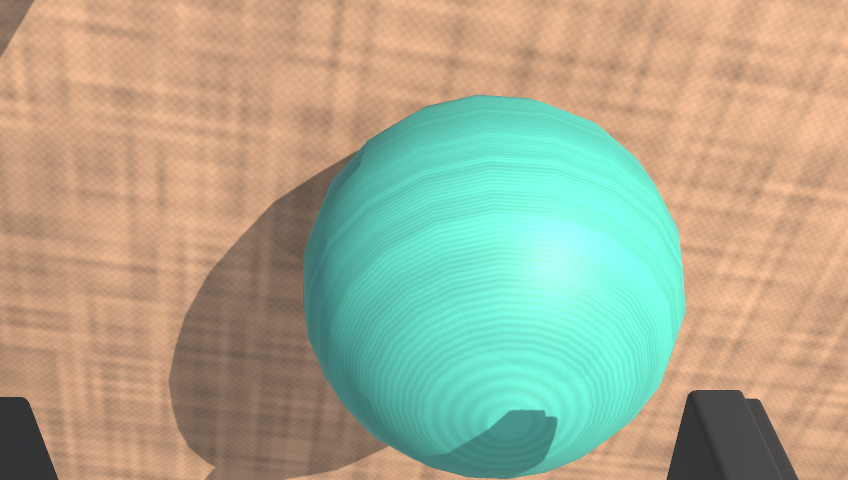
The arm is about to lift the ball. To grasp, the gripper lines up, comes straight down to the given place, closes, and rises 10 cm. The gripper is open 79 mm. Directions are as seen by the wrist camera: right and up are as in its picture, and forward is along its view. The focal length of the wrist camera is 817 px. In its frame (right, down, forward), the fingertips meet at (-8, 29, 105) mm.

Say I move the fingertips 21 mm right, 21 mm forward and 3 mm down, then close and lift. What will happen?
The fingers miss it, and close on air.
